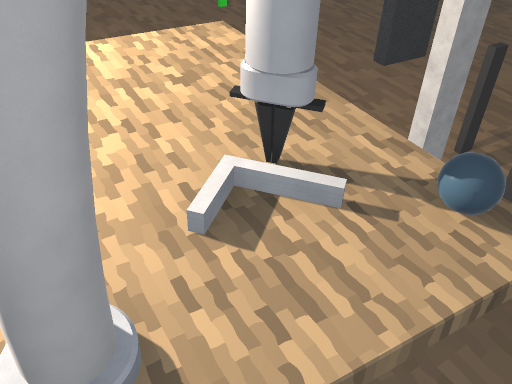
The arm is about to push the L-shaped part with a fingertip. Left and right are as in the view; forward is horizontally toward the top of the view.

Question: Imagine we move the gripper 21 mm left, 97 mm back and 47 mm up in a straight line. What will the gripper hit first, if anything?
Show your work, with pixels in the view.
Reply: Path of the gripper's tip: (273, 159) to (255, 175)
Height above the table: 4 mm to 51 mm
After 34 mm, a finger hits the L-shaped part at (259, 155).
Answer: The L-shaped part
